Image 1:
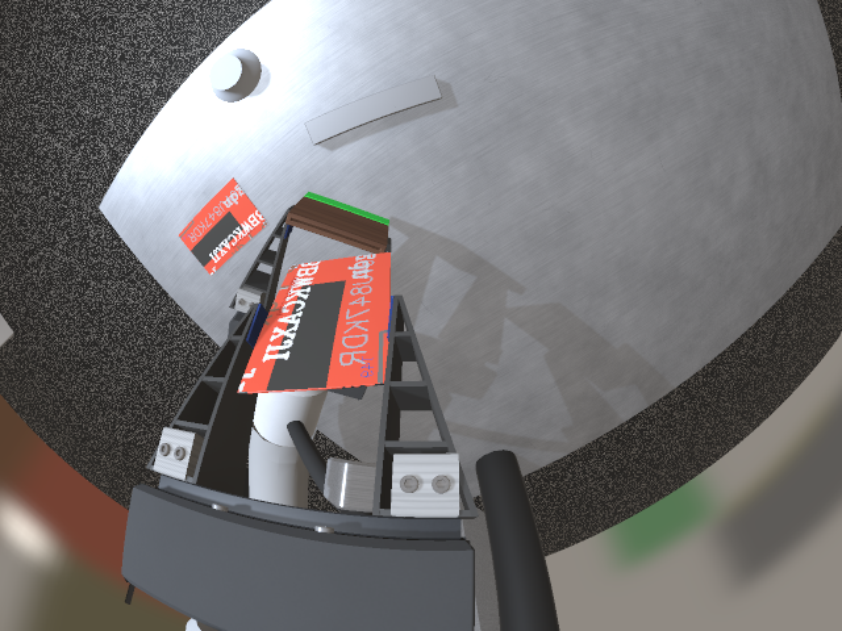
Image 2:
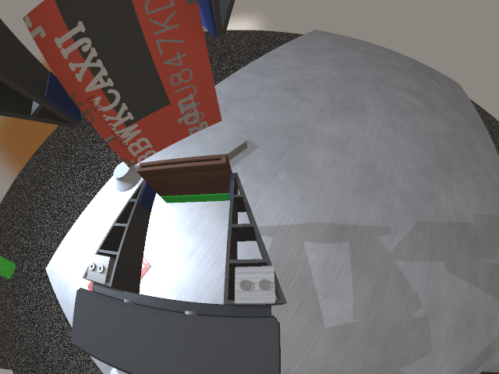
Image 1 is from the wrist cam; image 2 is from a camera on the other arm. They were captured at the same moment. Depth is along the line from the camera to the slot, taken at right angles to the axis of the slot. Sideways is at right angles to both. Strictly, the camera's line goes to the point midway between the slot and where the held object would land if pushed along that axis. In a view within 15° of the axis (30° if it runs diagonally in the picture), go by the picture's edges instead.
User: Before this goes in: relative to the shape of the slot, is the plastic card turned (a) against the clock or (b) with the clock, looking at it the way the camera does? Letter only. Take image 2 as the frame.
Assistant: a
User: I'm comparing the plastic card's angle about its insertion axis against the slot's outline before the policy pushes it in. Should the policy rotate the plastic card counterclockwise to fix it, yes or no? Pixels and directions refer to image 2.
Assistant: No.
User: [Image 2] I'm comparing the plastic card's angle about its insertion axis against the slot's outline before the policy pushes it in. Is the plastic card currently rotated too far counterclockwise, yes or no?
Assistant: Yes.
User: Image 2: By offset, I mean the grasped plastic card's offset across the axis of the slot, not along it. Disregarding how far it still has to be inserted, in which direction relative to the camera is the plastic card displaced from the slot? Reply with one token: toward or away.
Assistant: toward
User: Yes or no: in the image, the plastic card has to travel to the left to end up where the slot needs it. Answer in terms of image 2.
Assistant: Yes
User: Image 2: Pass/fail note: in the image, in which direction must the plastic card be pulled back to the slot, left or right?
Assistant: Left
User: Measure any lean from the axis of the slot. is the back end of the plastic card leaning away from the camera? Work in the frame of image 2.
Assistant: no
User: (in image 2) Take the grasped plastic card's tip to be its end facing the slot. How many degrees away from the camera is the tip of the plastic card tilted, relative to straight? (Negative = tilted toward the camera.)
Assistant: 3.2°
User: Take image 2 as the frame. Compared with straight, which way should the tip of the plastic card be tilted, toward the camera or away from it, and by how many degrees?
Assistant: Toward the camera, 3.2°
